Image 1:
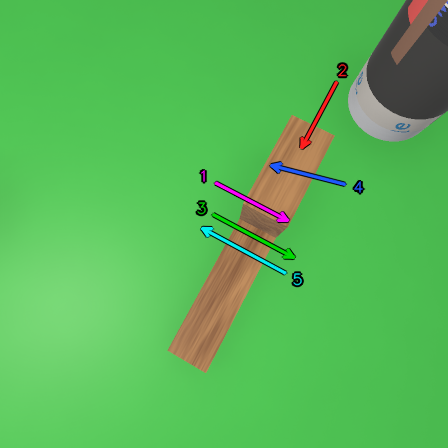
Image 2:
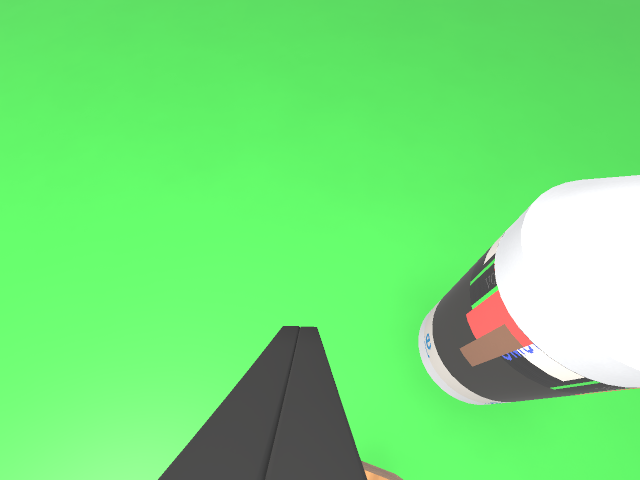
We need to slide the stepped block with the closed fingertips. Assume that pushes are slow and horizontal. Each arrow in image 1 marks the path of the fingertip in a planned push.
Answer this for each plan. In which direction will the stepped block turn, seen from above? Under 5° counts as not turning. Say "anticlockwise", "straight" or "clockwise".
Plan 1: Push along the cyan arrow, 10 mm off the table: clockwise
